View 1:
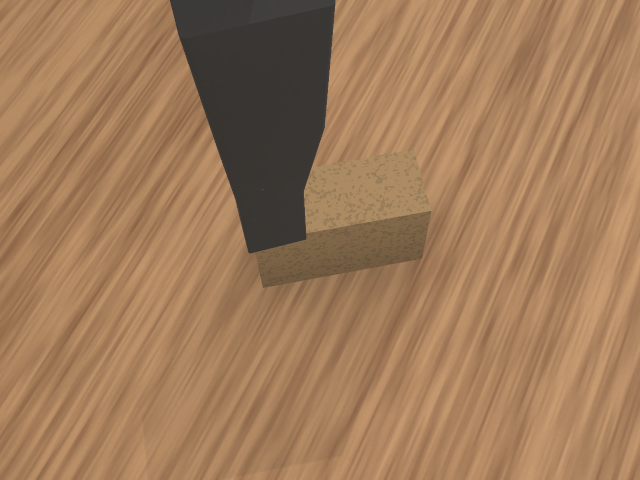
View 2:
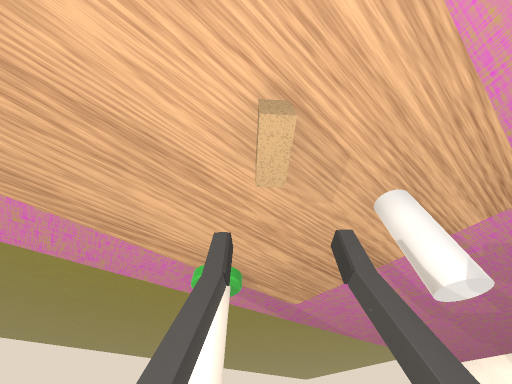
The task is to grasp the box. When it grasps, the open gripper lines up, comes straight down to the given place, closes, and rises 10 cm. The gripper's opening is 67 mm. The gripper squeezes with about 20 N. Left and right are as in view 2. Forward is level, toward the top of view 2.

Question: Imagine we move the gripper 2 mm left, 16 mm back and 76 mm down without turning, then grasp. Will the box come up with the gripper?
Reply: No.

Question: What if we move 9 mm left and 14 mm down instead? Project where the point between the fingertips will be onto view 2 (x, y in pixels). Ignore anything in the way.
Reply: (267, 222)

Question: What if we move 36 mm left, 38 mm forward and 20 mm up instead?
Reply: (216, 222)
